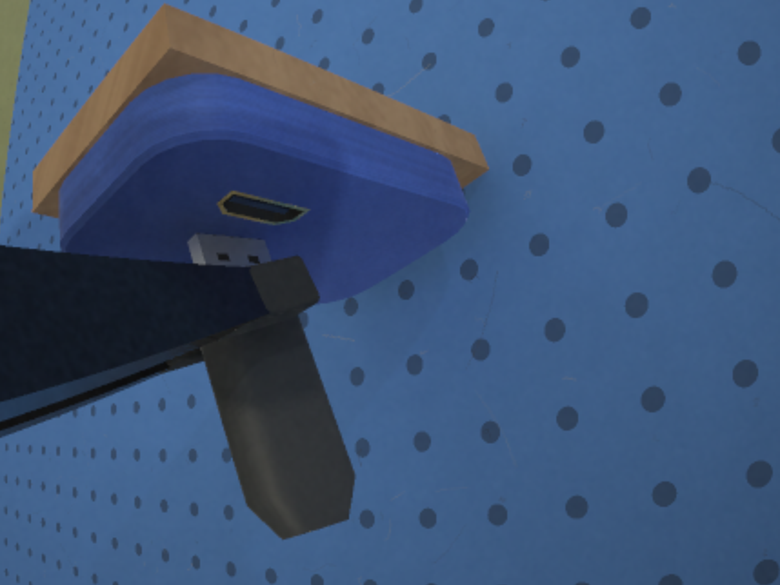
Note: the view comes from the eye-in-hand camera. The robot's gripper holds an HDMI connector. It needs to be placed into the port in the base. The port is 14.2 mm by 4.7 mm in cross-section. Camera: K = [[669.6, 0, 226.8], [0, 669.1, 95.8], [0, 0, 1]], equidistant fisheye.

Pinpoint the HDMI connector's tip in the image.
[223, 242]

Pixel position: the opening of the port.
[260, 210]

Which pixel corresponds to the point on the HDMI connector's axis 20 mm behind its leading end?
[259, 354]

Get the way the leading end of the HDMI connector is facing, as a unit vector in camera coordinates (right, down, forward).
[-0.27, -0.74, 0.62]

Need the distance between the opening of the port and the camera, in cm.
10.4 cm

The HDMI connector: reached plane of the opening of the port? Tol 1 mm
yes

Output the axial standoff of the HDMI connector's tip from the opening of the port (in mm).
0.9

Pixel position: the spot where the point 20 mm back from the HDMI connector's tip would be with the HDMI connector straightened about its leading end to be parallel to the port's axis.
[243, 358]

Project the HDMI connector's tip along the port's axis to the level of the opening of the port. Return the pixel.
[222, 237]

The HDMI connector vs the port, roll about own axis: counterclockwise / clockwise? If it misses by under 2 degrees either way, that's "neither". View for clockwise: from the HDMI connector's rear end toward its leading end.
neither

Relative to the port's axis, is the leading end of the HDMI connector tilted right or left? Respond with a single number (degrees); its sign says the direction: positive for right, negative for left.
-7

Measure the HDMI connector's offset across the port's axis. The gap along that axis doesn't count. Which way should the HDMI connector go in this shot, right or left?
It should go right.

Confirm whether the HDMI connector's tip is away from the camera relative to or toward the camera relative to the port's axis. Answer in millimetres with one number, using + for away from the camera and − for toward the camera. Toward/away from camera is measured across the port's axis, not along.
+6.9

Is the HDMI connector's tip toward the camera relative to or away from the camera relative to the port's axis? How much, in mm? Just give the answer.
6.9 mm away
